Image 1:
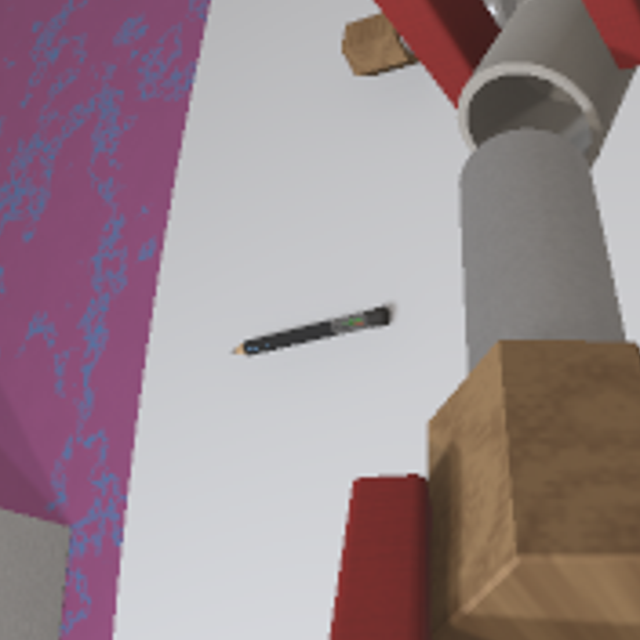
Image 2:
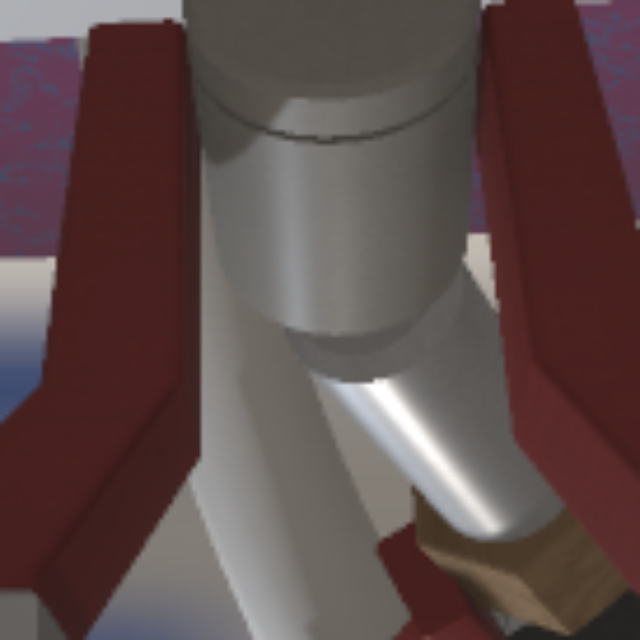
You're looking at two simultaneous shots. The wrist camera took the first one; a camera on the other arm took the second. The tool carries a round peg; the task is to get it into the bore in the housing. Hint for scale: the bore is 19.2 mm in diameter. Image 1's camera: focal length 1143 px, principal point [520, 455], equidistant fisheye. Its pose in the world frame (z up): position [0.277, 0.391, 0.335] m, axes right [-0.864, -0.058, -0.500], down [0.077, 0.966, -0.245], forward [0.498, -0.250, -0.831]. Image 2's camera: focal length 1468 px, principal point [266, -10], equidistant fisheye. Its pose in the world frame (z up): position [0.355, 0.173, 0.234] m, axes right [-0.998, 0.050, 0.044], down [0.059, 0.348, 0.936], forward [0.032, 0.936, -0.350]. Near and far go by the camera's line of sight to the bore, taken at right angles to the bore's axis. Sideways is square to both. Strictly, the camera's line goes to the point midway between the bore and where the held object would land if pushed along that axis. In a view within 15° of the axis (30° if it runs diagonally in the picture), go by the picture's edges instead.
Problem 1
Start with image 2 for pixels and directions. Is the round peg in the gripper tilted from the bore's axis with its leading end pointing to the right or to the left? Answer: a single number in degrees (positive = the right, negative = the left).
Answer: -20
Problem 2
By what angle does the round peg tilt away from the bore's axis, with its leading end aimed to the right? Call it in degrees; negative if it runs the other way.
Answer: -20
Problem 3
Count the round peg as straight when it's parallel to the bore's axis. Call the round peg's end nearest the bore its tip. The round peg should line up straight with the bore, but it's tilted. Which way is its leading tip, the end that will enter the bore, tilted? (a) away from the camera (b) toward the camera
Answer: b
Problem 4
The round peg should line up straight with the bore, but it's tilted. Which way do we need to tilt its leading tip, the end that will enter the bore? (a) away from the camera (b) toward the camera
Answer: a
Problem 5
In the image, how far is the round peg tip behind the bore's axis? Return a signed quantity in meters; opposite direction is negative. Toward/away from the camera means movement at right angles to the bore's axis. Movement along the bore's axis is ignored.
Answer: +0.0022
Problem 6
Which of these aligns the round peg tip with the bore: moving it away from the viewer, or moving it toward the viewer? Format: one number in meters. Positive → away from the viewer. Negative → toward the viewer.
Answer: -0.0022
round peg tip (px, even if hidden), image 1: [524, 178]
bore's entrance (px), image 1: [527, 128]
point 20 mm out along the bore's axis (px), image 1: [486, 206]
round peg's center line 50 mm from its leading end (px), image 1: [556, 425]
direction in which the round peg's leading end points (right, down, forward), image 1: [-0.07, -0.72, 0.69]
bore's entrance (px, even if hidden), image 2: [341, 234]
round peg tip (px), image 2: [364, 286]
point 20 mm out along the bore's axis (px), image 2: [347, 359]
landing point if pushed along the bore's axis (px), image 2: [362, 214]
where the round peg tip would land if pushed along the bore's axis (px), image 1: [545, 137]
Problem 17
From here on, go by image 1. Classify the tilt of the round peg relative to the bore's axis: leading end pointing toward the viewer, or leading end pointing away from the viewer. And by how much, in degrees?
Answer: away, 11 degrees
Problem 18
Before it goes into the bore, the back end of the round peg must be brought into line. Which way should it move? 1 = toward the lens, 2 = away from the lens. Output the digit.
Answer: 2
